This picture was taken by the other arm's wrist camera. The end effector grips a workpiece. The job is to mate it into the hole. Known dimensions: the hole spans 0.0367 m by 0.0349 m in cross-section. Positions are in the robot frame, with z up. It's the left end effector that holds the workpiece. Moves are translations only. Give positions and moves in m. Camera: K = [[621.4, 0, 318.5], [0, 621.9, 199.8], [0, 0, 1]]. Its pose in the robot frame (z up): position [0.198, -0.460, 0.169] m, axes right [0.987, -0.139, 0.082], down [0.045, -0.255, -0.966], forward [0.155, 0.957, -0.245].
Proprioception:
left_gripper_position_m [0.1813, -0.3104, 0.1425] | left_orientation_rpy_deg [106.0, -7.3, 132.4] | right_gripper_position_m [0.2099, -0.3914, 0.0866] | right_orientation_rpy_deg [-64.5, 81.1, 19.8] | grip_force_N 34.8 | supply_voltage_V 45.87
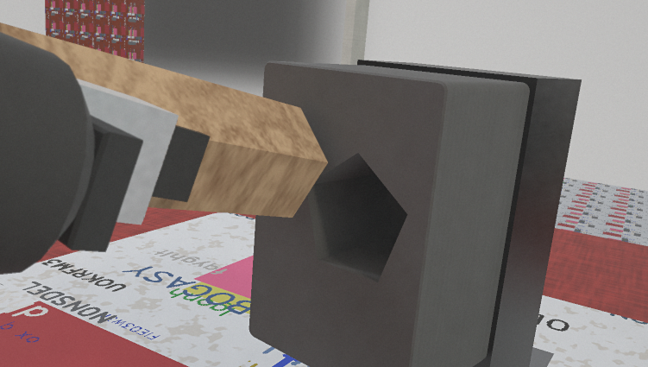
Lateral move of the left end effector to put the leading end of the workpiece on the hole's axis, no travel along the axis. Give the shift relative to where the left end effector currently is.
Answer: [0.0138, -0.0164, -0.0128]

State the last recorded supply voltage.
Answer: 45.87 V

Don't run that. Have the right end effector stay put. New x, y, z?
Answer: [0.2099, -0.3914, 0.0866]
